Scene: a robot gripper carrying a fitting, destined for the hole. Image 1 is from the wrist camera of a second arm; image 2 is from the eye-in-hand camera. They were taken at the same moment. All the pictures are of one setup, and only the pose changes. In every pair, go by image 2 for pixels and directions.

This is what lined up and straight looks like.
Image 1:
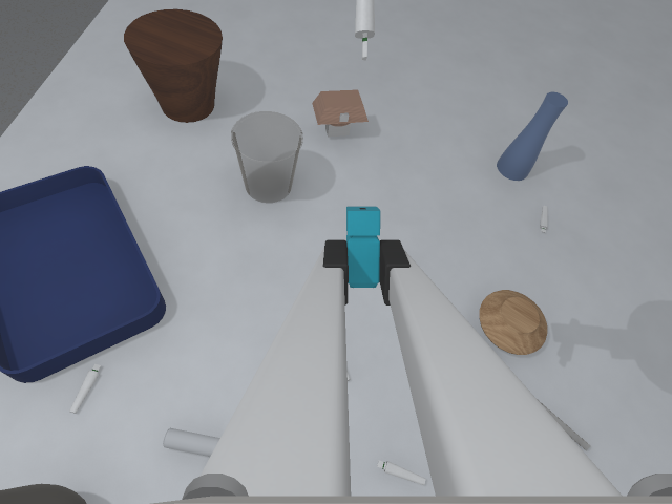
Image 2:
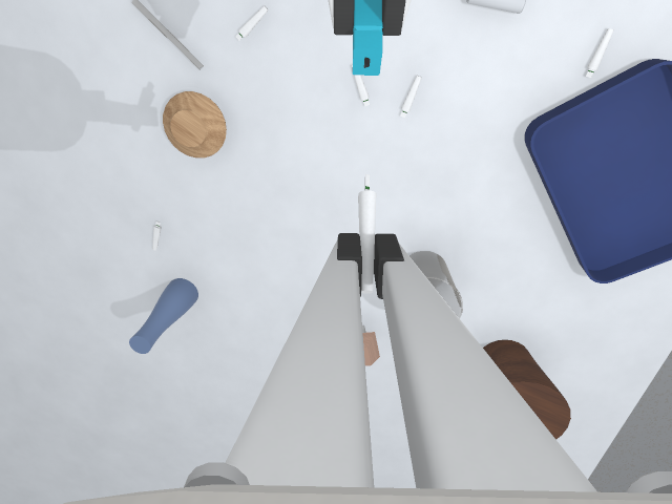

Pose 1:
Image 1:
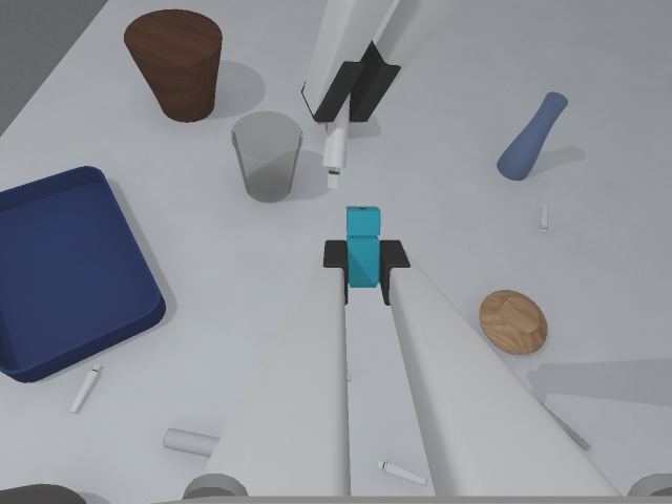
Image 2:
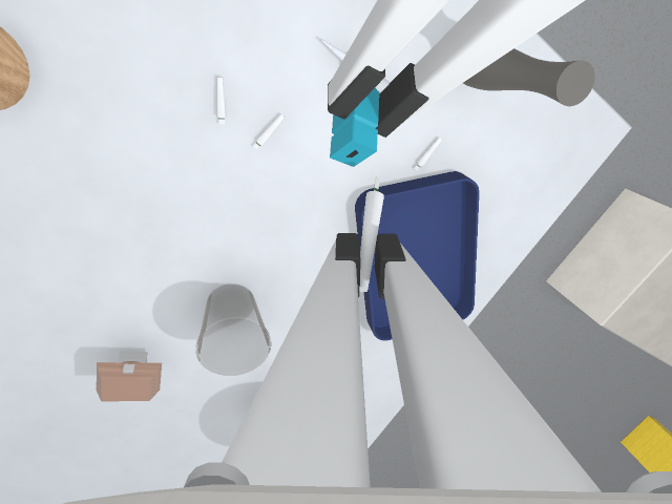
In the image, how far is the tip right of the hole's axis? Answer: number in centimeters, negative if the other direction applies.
+0.83

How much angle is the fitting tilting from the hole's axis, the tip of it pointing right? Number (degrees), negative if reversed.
+4.8

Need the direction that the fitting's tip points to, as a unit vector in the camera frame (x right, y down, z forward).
[0.15, -0.92, 0.36]

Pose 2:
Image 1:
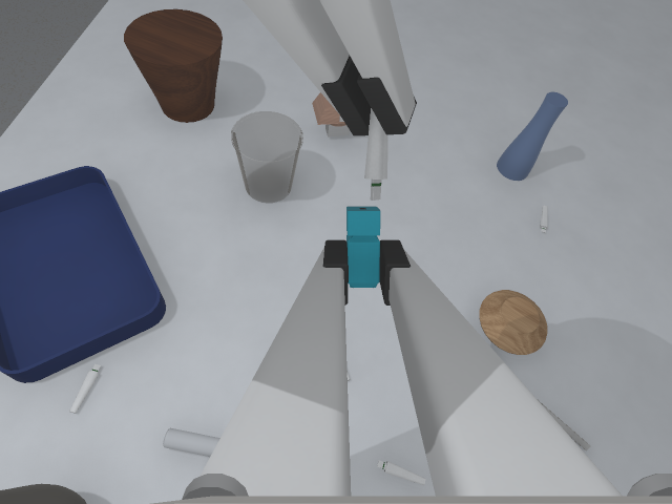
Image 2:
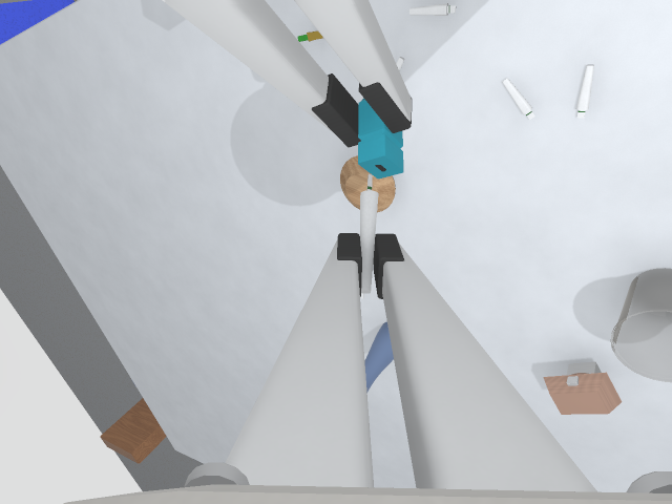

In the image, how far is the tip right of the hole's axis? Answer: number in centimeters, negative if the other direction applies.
-0.36

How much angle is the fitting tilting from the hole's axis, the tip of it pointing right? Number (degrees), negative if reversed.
+2.3

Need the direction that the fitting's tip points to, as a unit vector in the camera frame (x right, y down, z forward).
[0.06, -0.96, 0.27]
